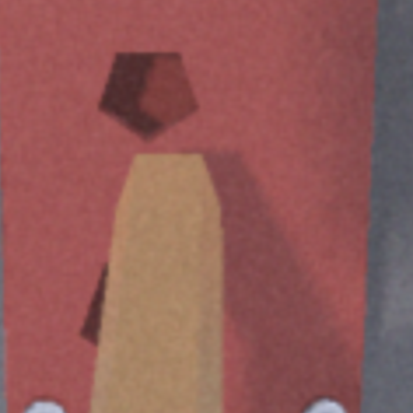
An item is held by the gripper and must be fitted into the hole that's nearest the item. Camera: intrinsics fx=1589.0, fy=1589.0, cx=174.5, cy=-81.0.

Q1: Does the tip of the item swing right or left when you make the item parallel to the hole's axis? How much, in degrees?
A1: Left, 2°
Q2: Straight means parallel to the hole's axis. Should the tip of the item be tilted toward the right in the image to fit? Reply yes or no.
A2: no
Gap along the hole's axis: 20.7 mm
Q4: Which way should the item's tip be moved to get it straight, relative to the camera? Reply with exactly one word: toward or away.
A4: away
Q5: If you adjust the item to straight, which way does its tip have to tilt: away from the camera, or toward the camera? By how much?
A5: Away from the camera, 2 degrees
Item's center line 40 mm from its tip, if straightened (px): (172, 366)
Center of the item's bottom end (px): (168, 195)
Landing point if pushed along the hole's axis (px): (167, 130)
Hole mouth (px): (148, 93)
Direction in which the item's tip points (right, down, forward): [0.02, -0.28, 0.96]
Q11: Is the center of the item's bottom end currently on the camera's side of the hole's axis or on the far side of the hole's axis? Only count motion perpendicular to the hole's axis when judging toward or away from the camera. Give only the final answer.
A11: Far side
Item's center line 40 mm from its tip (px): (157, 375)
